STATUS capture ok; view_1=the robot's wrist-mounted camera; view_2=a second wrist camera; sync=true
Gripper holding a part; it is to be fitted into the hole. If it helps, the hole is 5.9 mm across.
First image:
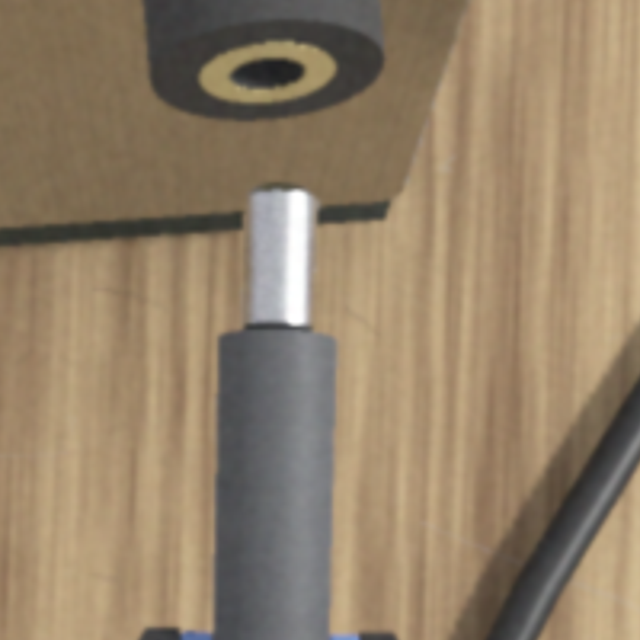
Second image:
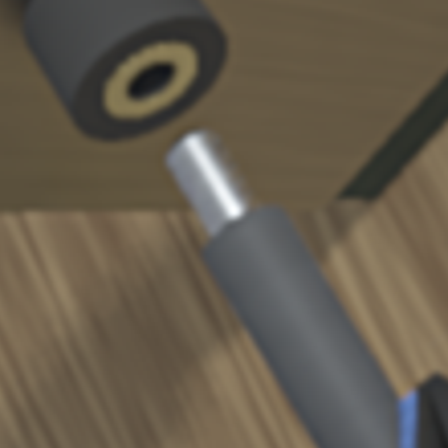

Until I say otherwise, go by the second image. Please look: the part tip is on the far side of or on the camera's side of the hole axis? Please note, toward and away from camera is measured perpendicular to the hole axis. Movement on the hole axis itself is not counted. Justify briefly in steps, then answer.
The second image: leading end at [187, 142], hole at [151, 80]
The first image: leading end at [281, 189], hole at [267, 73]
Let g be the gap along the axis, d the offset away from the second image's camera, and s the offset to the right in the second image
s ≈ -0.3 mm
In the second image it looks 7.0 mm out along the axis: 0.83 g + 0.56 d = 7.0
In the first image it looks 0.3 mm across the axis (right is positive): -0.64 d + 0.77 s = 0.3
Solving: g = 9.0 mm, d = -0.8 mm
Final answer: camera's side

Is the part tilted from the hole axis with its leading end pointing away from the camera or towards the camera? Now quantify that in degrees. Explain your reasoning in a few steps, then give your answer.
If it were straight, the part would be seen about 59° from end-on
It's seen about 67° from end-on
Its back end leans 67 - 59 = 8° away from the camera, so its leading end points towards the camera
Final answer: towards, 8 deg
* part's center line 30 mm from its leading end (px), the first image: [271, 592]
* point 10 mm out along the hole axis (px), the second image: [197, 151]
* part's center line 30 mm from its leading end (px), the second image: [344, 400]
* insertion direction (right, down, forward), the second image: [-0.53, -0.82, 0.22]
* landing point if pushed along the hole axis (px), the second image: [146, 78]
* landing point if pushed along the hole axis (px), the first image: [270, 68]

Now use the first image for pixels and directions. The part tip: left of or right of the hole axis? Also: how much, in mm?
right, 0.3 mm
